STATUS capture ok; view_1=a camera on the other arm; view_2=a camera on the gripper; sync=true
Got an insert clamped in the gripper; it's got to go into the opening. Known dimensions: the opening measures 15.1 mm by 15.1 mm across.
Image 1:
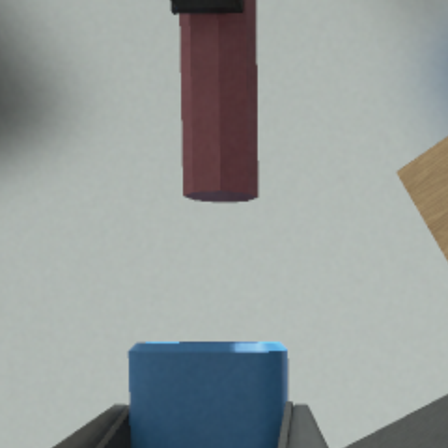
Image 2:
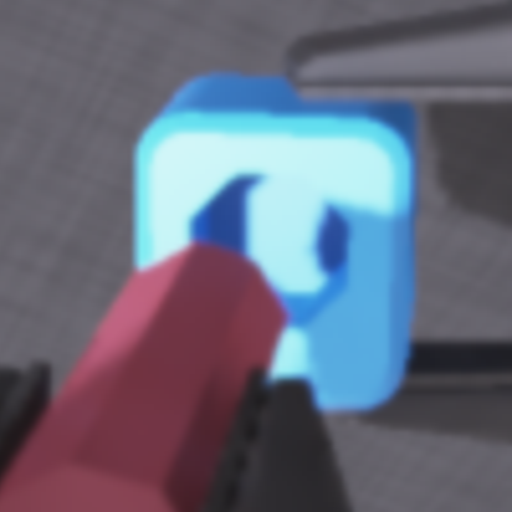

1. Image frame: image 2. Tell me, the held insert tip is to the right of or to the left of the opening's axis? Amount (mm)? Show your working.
Leading end at (205, 323), opening at (268, 252)
Gap along the axis ≈ 27.4 mm
Pushed straight in, it lands at (240, 248)
Its miss has a component of 28.0 px to the left
Scale that way ≈ 10.65 px/mm
Offset = 28.0 / 10.65 = 2.6 mm
Answer: left, 2.6 mm

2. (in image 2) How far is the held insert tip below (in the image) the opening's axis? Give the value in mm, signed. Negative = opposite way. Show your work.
Leading end at (205, 323), opening at (268, 252)
Gap along the axis ≈ 27.4 mm
Pushed straight in, it lands at (240, 248)
Its miss has a component of 4.0 px toward the top of the picture
Scale that way ≈ 10.41 px/mm
Offset = 4.0 / 10.41 = 0.4 mm
Answer: -0.4

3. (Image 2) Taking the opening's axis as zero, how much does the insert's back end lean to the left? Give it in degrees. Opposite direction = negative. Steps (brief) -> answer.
Leading end at (205, 323)
30 mm back along its center line: (153, 432)
If it were straight, that would be at (153, 432)
The difference has a component of 0.0 px to the left
At about 14.25 px/mm, that's 0.0 / 14.25 = 0.0 mm
Its back end leans asin(0.0 / 30) = 0° that way
Answer: 0
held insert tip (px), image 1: (220, 197)
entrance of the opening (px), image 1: (219, 342)
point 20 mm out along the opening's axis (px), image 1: (218, 235)
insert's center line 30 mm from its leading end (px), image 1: (218, 31)
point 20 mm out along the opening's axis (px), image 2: (246, 305)
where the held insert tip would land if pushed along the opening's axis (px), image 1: (223, 341)
